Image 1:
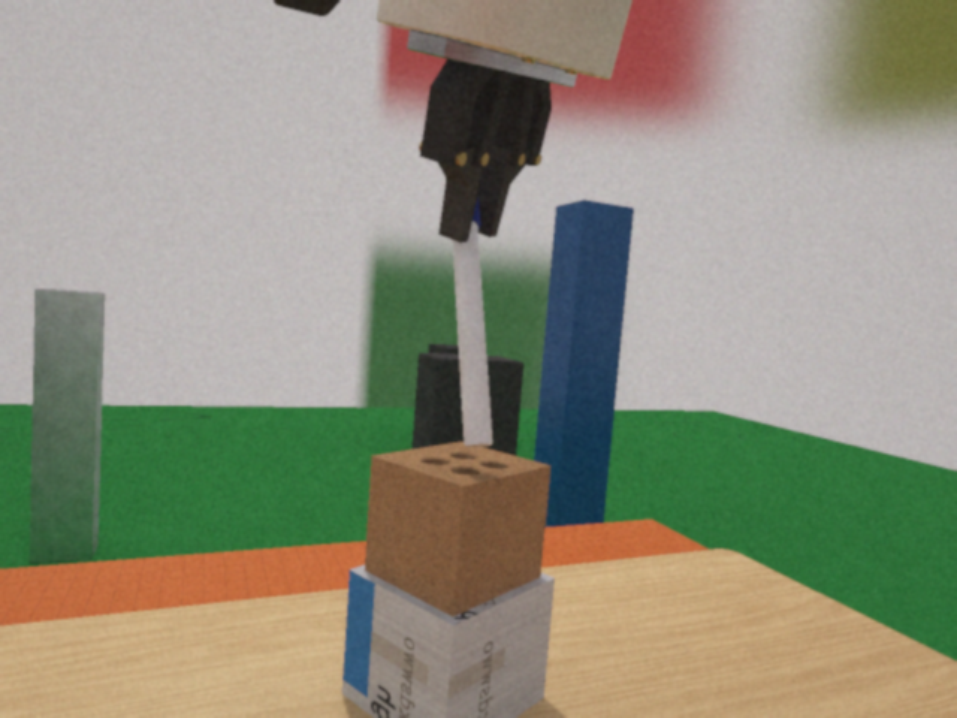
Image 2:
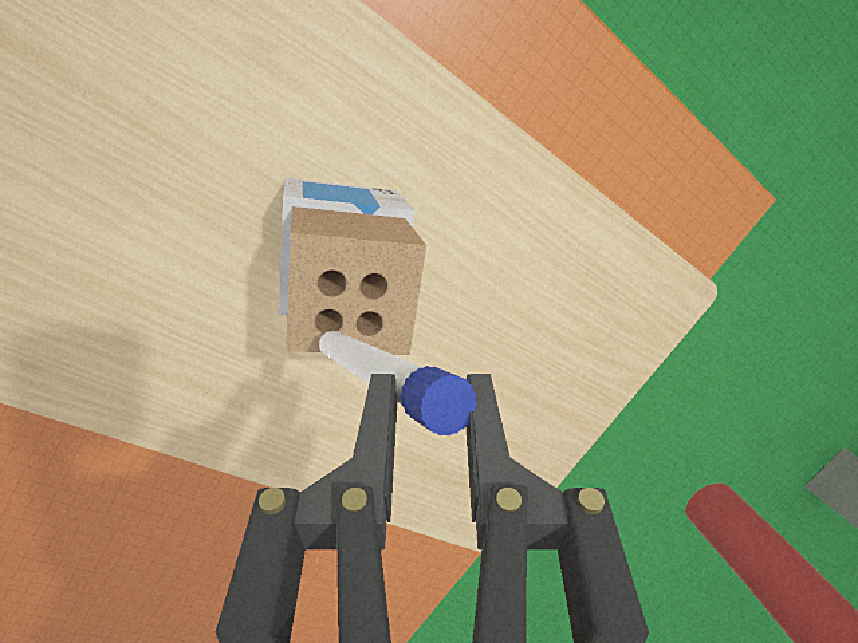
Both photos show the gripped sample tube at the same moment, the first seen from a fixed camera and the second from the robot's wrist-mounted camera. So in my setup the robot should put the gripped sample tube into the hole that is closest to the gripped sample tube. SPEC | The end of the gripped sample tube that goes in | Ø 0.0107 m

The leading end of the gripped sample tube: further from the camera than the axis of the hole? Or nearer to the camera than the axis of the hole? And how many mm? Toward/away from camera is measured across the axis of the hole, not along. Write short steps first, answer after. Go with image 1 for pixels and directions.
Image 1: tip at [478, 445], hole at [466, 470]
Image 2: tip at [332, 343], hole at [329, 322]
Let g be the gap along the axis, d the offset away from image 1's camera, and s the offset to the right in image 1
s ≈ 3.9 mm
In image 1 it looks 9.6 mm out along the axis: 0.97 g + 0.25 d = 9.6
In image 2 it looks 0.2 mm across the axis (right is positive): 0.86 d + 0.51 s = 0.2
Solving: g = 10.4 mm, d = -2.1 mm
Answer: 2.1 mm nearer
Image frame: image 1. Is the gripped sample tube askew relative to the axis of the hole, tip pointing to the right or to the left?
Right
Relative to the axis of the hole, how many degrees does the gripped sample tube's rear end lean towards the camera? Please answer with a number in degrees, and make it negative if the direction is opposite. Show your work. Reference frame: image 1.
If it were straight, the gripped sample tube would be seen about 78° from end-on
It's seen about 98° from end-on
Its rear end leans 98 - 78 = 20° further from the camera, so its tip points nearer to the camera
Answer: -20
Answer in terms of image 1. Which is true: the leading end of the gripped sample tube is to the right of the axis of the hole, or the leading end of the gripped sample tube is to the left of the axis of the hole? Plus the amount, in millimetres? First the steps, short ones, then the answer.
Tip at [478, 445], hole at [466, 470]
Gap along the axis ≈ 10.5 mm
Pushed straight in, it lands at [476, 472]
Its miss has a component of 10.3 px to the right
Scale that way ≈ 2.62 px/mm
Offset = 10.3 / 2.62 = 3.9 mm
Answer: 3.9 mm right
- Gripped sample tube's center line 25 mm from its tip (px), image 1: [474, 381]
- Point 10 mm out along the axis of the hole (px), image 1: [468, 444]
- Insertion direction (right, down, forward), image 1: [-0.08, 0.99, 0.08]
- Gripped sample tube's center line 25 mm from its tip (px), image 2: [349, 352]
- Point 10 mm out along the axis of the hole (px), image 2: [330, 333]
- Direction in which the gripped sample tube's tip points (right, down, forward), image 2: [-0.42, -0.11, 0.90]
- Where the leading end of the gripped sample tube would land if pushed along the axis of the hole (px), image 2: [330, 332]
